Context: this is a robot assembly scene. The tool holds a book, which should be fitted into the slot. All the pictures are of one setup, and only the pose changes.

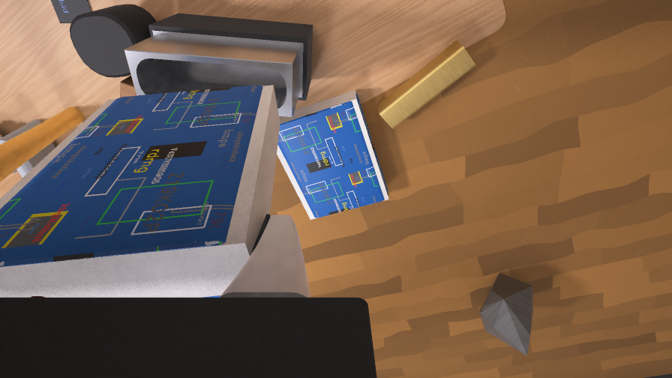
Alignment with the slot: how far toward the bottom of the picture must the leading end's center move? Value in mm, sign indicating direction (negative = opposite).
-3.6
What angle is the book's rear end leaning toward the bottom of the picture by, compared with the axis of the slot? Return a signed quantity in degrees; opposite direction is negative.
+3
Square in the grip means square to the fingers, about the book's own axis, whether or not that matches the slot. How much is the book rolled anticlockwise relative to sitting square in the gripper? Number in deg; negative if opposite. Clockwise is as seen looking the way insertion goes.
+4
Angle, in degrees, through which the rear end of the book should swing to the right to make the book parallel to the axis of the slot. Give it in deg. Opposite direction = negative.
-5
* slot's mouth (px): (212, 85)
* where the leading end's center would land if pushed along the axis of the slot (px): (214, 92)

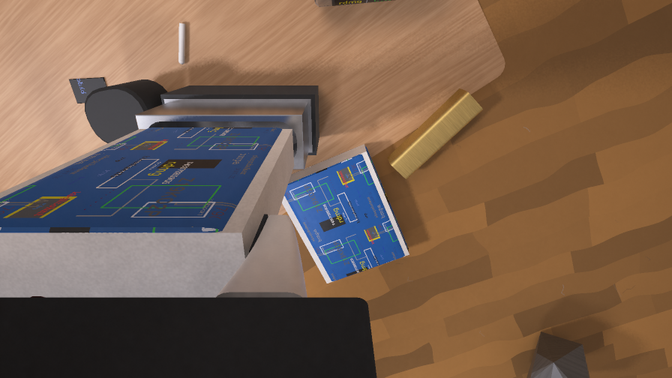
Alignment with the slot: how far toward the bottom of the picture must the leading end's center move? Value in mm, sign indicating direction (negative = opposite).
0.0
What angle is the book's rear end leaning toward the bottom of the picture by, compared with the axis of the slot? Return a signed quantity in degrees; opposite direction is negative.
0
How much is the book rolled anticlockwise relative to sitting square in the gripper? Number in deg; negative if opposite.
0
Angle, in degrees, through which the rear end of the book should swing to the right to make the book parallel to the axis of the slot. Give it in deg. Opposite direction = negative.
0
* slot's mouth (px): (222, 143)
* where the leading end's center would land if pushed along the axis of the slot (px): (222, 143)
